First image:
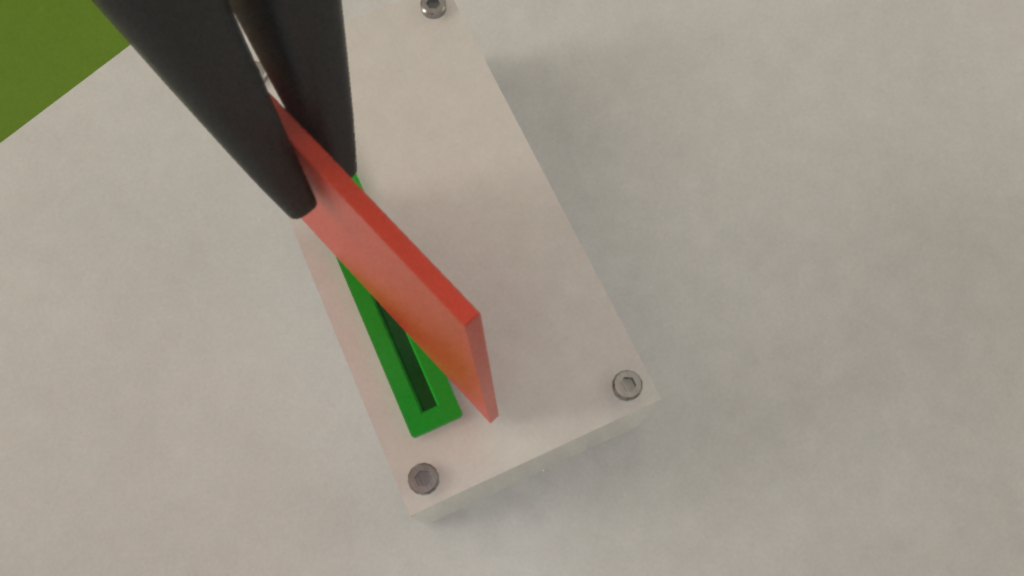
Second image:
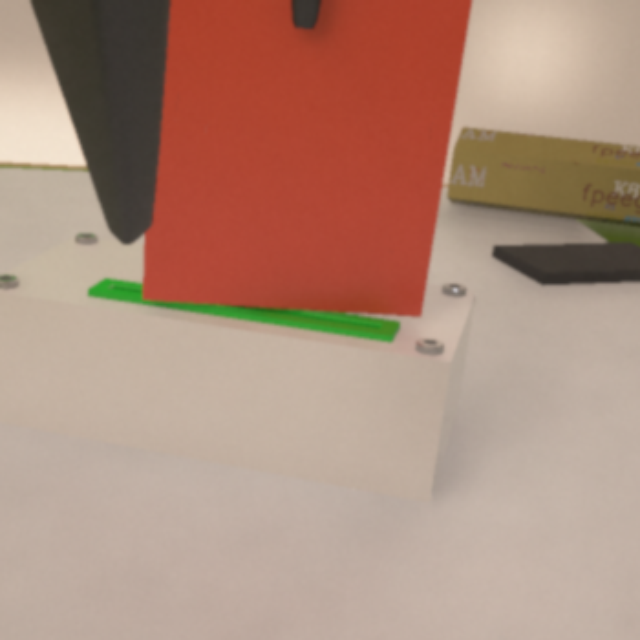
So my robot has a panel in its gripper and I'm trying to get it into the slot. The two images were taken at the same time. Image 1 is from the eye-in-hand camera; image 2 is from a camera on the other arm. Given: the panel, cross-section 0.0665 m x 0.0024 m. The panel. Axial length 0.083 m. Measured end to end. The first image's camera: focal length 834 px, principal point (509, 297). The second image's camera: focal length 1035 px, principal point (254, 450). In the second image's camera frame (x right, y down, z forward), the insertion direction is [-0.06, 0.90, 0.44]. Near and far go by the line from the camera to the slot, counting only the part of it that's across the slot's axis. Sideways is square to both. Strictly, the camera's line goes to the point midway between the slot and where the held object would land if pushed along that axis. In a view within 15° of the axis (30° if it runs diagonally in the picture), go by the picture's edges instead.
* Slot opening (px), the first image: (370, 271)
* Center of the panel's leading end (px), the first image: (390, 307)
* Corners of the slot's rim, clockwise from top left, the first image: (310, 150), (323, 144), (437, 405), (422, 411)
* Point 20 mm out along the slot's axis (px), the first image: (354, 236)
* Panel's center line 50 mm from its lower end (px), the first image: (344, 224)
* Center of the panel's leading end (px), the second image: (282, 307)
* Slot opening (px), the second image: (241, 305)
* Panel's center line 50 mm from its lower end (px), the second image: (303, 88)
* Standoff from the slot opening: 1 mm
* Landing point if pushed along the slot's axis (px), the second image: (282, 310)
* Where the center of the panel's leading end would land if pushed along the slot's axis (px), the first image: (391, 308)
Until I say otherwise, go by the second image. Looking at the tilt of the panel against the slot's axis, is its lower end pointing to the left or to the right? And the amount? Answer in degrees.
Left, 1°
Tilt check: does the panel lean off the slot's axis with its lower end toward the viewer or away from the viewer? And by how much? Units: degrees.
Away, 2°
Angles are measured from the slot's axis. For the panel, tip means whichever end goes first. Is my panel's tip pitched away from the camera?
Yes.
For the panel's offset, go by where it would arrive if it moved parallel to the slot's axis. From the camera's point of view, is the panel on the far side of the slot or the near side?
The near side
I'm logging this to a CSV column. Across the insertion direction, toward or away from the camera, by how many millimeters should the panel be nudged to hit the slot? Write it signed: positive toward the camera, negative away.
-2
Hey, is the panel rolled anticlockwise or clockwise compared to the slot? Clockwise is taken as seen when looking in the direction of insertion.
Anticlockwise
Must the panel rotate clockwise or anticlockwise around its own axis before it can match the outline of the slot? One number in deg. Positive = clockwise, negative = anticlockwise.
+18
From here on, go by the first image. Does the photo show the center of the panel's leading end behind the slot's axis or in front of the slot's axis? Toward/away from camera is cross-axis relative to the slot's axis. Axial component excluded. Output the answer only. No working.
In front
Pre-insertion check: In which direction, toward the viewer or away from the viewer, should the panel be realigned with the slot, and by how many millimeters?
Away from the viewer, 10 mm
